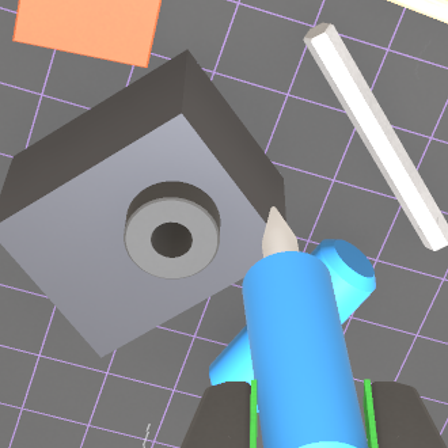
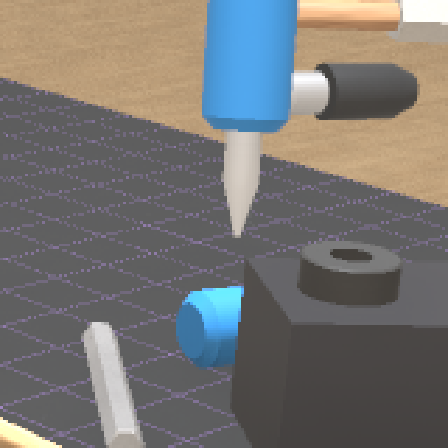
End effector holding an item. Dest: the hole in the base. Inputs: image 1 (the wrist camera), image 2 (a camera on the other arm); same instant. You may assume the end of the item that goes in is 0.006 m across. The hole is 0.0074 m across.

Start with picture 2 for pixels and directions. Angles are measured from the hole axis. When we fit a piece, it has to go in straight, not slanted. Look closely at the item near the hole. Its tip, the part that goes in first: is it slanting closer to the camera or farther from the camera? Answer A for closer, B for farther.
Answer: A
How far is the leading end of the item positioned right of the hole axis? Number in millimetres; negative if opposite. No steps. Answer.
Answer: -19.2
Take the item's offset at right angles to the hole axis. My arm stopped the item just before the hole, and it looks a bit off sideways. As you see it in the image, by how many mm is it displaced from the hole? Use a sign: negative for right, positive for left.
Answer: +19.2 mm
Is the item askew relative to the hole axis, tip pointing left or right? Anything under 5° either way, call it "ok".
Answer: ok
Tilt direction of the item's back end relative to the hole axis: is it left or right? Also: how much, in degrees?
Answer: Left, 2°
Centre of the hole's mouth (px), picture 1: [171, 240]
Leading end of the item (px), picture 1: [273, 208]
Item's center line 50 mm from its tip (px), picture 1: [313, 434]
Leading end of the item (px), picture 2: [237, 236]
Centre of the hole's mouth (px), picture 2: [352, 255]
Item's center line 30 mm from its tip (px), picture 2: [250, 49]
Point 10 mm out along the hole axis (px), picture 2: [359, 196]
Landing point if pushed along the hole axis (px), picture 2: [236, 245]
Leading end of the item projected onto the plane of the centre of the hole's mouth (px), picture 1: [273, 203]
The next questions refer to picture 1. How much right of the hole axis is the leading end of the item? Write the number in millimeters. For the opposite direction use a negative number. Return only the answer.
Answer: 17.6
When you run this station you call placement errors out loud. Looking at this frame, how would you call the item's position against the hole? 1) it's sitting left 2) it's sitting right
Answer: 2
